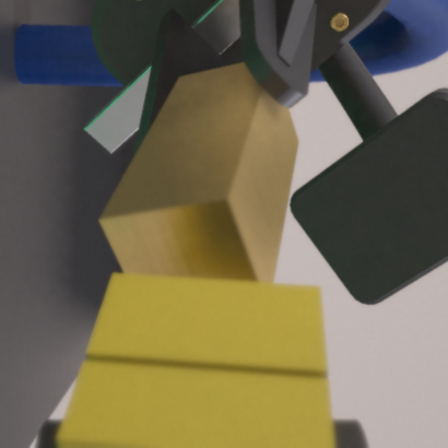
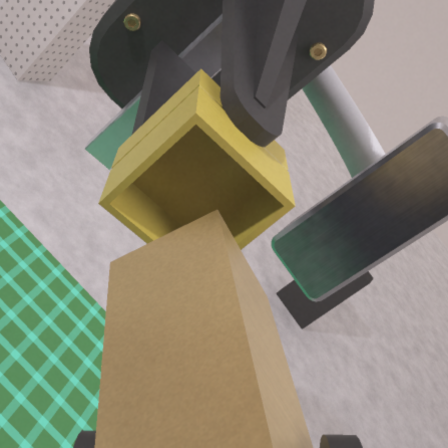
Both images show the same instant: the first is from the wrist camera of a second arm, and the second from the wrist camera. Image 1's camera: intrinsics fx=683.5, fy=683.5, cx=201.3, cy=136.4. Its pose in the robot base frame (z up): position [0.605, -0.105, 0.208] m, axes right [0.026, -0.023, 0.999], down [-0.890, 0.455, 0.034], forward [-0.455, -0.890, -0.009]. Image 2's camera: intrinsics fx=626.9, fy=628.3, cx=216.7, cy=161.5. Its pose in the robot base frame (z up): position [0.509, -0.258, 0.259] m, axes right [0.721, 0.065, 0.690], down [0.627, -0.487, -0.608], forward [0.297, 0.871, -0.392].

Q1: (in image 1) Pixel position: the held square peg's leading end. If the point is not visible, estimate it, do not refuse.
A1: [184, 264]
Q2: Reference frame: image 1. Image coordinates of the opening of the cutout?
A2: [214, 357]
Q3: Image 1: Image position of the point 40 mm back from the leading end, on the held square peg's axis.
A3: [234, 124]
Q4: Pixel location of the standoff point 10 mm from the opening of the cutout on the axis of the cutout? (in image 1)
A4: [220, 303]
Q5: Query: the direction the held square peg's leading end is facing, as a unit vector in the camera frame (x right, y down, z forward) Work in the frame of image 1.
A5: [-0.21, 0.50, -0.84]
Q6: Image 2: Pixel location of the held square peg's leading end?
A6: [191, 280]
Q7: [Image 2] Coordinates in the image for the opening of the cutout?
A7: [196, 205]
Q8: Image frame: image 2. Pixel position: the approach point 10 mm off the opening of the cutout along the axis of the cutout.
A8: [194, 236]
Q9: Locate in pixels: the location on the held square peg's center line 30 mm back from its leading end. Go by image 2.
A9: [209, 428]
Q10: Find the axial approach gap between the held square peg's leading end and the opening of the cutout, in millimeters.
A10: 12 mm
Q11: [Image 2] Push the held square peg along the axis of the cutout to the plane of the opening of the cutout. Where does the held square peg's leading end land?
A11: [194, 238]
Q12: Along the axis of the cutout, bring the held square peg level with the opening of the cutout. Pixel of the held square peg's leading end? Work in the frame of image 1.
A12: [172, 326]
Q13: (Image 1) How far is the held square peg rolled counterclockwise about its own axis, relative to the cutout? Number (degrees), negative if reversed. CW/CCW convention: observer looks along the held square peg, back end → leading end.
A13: -18
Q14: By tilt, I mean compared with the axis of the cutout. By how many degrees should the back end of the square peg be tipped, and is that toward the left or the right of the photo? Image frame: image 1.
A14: 6°, toward the left.
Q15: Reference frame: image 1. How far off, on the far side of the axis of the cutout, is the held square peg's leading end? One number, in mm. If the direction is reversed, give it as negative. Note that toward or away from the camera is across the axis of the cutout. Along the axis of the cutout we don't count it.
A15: -4
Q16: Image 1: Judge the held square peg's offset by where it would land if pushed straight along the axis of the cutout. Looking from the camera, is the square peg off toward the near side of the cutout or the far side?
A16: Near side
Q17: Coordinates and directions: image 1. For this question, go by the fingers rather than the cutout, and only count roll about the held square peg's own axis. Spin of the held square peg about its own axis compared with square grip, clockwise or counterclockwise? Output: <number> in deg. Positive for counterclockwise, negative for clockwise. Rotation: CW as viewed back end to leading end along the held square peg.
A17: 27
